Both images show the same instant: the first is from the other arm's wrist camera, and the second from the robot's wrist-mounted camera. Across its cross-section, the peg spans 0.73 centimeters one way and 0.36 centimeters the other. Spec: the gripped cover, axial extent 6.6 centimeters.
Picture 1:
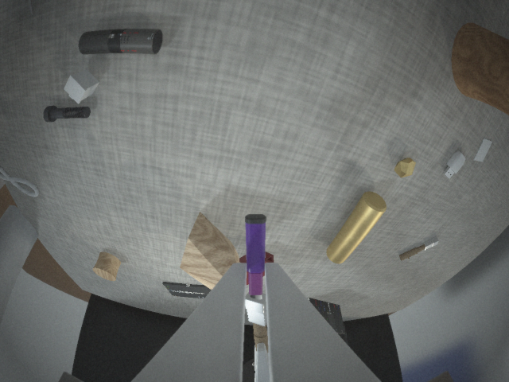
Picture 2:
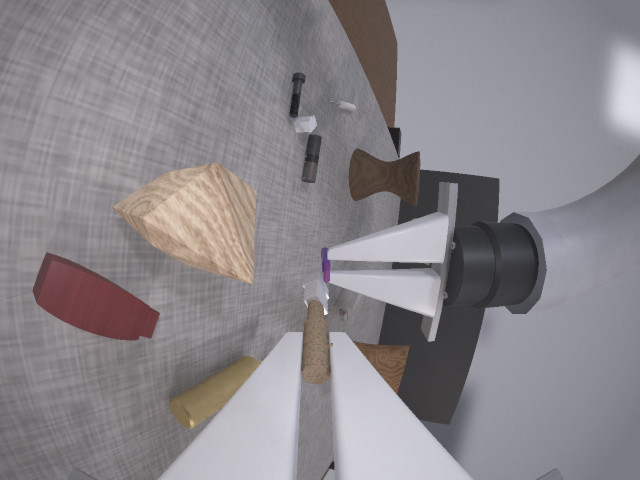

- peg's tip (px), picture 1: [255, 294]
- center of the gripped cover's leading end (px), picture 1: [256, 296]
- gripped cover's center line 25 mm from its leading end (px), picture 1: [259, 321]
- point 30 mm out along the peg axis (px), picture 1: [255, 325]
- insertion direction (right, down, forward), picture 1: [0.00, -0.96, -0.29]
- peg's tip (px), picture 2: [326, 277]
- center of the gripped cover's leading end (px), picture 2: [316, 283]
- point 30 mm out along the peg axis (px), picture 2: [328, 301]
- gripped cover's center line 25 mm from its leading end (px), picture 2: [315, 308]
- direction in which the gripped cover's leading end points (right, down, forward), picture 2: [-0.01, -0.31, 0.95]
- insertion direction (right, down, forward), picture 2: [0.00, -0.24, 0.97]
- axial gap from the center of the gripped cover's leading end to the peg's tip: 8.2 mm
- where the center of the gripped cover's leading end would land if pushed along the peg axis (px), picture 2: [316, 277]
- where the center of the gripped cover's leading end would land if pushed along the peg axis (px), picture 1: [256, 286]
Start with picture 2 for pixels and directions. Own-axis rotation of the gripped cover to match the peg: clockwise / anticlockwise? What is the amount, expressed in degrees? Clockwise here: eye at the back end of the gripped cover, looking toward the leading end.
27° clockwise
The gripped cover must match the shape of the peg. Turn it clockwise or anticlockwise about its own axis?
clockwise
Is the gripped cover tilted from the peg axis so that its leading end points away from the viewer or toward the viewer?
toward
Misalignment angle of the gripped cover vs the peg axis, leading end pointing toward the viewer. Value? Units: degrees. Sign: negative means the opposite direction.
4
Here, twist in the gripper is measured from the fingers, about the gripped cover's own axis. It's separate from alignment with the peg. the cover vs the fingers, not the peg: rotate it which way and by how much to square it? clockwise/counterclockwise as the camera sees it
clockwise, 27°
